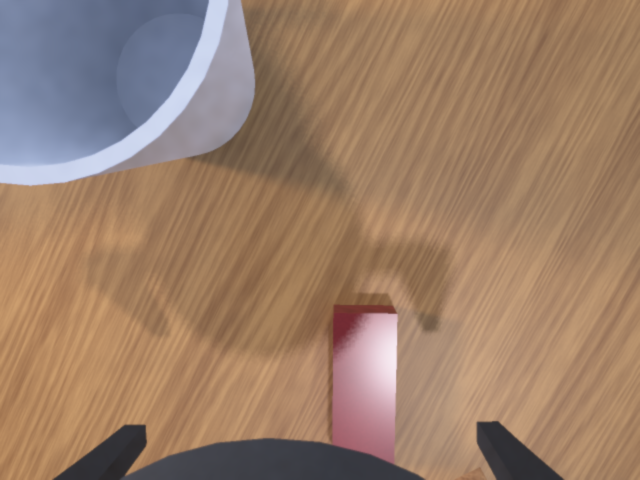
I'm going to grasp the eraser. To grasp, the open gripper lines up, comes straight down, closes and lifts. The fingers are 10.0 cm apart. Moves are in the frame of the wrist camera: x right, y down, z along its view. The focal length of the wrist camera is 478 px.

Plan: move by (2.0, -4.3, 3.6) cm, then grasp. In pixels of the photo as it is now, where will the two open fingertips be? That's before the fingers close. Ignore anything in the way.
(232, 281) and (498, 276)

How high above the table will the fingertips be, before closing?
0.9 cm

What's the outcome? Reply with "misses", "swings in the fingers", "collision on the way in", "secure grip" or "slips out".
misses
